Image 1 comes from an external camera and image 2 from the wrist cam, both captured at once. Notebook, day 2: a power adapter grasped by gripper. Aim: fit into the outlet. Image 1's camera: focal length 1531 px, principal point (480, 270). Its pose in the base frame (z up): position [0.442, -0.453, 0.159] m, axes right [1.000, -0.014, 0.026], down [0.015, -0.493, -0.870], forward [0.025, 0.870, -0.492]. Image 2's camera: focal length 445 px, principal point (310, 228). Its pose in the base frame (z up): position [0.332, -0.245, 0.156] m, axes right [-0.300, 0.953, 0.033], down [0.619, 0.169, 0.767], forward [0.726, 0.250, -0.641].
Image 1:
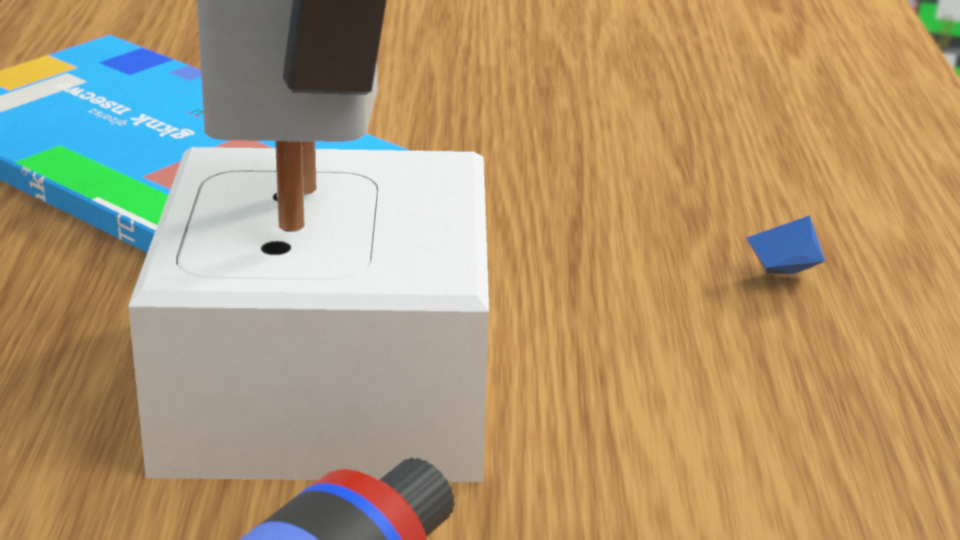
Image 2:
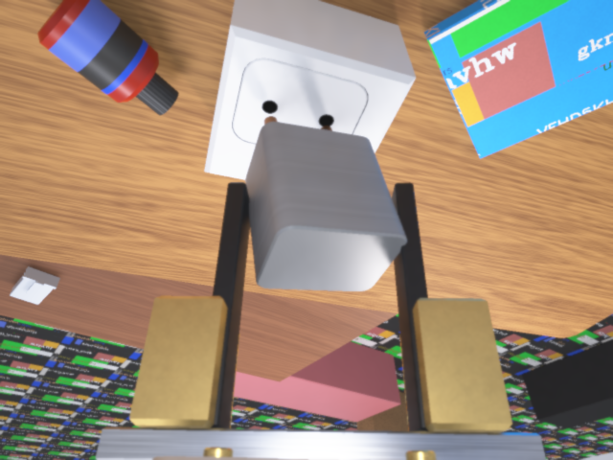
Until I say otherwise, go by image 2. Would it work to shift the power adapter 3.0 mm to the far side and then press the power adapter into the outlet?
Not yet. That move goes the wrong way. Swing the power adapter's tail end 8° left, pivoting on its tip. Move the power adapter 3.0 mm to the near side. Then push it straight in.
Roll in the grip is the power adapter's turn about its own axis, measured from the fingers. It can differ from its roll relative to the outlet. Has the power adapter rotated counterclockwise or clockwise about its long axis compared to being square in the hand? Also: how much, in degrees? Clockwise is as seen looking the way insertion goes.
20° clockwise
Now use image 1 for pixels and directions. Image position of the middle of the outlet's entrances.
(281, 221)
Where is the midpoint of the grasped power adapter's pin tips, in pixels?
(298, 209)
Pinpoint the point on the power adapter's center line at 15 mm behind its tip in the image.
(295, 125)
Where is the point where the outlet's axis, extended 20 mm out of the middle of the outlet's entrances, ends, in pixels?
(277, 114)
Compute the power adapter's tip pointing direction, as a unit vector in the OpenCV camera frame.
[-0.01, 0.93, 0.37]
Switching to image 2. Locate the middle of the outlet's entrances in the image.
(298, 114)
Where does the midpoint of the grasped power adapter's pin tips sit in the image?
(298, 125)
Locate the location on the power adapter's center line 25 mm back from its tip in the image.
(311, 179)
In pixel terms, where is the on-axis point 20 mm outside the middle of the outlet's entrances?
(299, 155)
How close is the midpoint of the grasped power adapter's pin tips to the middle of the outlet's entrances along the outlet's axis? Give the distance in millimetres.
2.0 mm
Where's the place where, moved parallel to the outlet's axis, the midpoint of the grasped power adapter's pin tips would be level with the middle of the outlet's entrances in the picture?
(298, 121)
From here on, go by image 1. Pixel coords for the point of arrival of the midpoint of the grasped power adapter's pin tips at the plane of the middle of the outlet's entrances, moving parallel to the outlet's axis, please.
(298, 219)
